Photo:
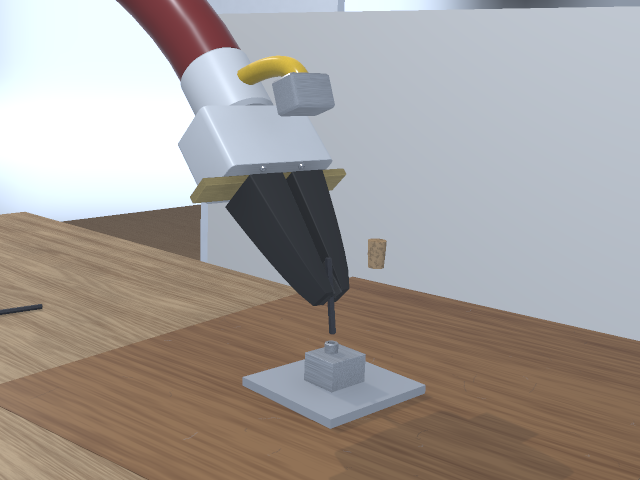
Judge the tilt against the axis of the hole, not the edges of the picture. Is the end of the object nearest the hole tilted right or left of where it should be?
right
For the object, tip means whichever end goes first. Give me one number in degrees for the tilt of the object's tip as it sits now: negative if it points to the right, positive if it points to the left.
-6°
